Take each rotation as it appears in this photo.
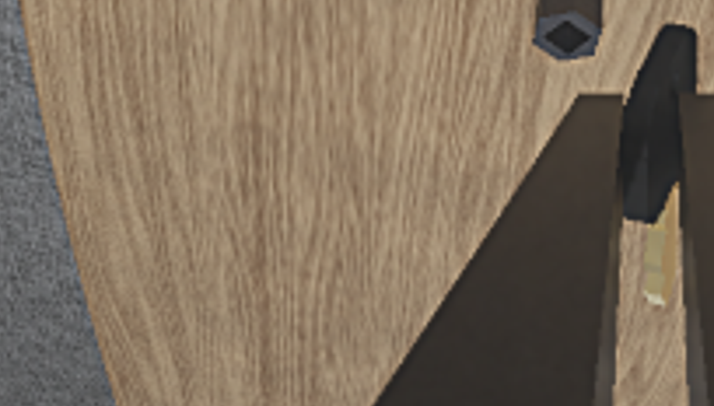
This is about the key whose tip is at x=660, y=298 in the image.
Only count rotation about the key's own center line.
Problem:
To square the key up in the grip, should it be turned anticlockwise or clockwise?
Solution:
Anticlockwise

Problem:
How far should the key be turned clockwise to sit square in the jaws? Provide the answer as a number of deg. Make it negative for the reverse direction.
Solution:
-17
